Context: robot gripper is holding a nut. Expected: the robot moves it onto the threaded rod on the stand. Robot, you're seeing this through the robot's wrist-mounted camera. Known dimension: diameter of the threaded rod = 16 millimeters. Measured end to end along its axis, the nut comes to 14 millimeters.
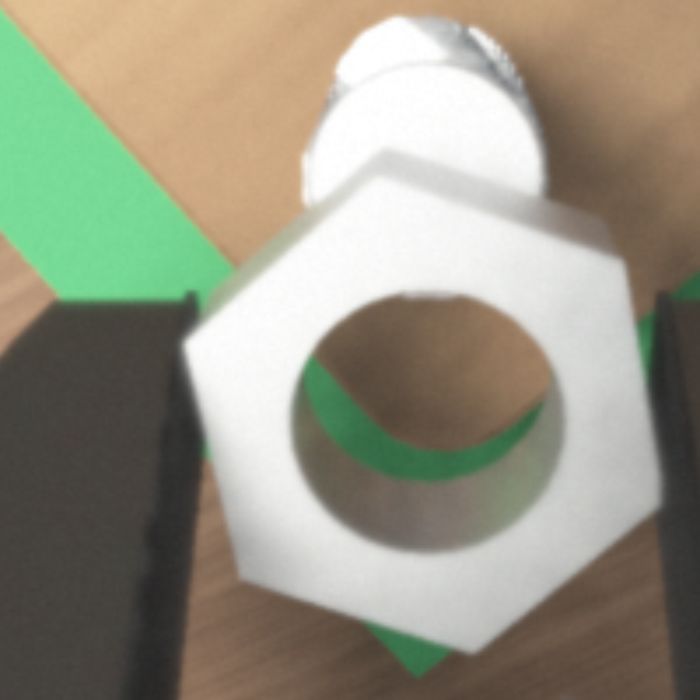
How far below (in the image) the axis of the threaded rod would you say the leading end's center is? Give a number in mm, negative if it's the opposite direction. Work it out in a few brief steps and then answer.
Leading end at (427, 364), threaded rod at (426, 179)
Gap along the axis ≈ 0.1 mm
Pushed straight on, it lands at (427, 363)
Its miss has a component of 183.9 px toward the bottom of the picture
Scale that way ≈ 15.19 px/mm
Offset = 183.9 / 15.19 = 12.1 mm
Answer: 12.1
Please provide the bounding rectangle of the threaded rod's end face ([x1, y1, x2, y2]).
[313, 67, 539, 290]
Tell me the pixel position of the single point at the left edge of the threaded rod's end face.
(313, 179)
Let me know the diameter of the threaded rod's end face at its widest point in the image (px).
227
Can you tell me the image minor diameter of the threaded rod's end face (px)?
222
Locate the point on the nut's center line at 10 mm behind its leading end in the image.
(427, 407)
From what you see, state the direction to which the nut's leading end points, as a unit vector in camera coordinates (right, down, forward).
[0.00, -0.23, 0.97]
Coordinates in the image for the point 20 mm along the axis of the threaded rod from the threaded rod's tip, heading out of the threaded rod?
(426, 241)
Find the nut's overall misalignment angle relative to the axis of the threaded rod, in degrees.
0
